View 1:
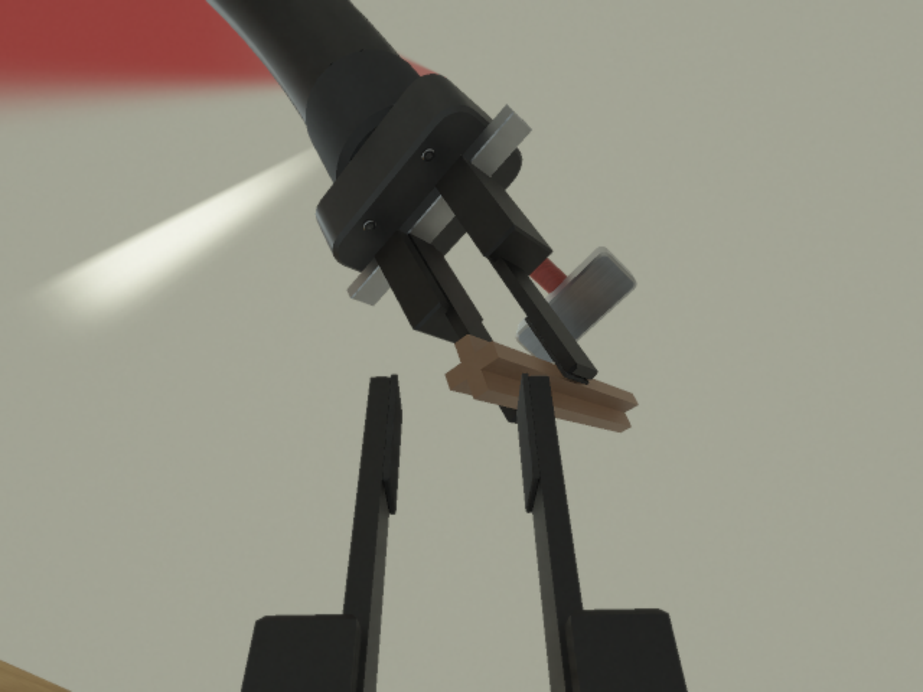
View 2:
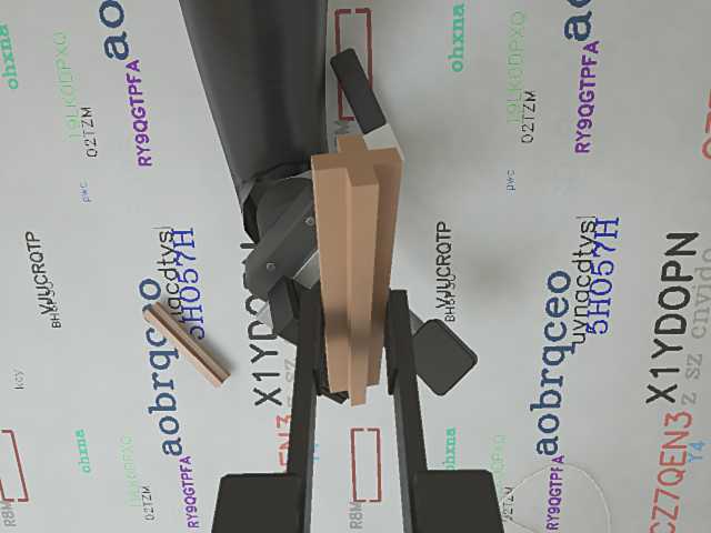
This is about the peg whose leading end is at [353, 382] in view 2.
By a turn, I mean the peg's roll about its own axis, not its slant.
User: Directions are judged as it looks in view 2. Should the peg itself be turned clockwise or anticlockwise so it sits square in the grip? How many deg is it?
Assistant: Clockwise, 10.0 deg
